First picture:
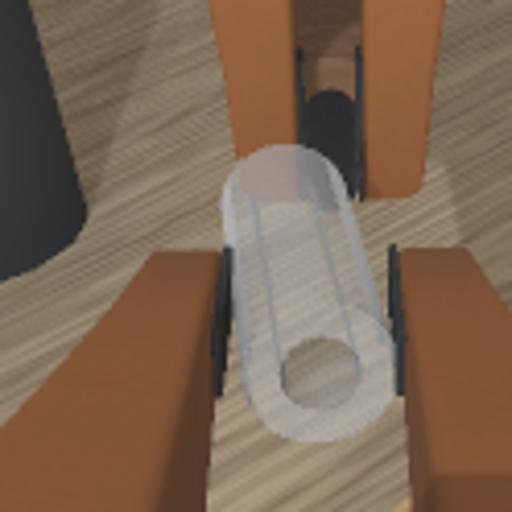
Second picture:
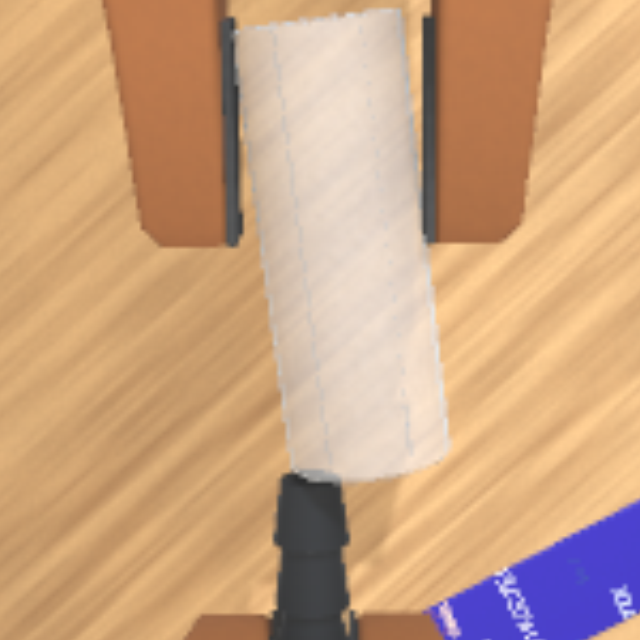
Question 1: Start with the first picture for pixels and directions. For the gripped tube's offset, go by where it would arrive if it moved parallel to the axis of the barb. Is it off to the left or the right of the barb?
left

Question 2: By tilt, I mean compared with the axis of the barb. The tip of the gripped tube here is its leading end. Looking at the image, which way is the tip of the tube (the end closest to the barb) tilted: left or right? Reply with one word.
left

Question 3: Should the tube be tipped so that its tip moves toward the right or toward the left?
Its tip should move toward the right.
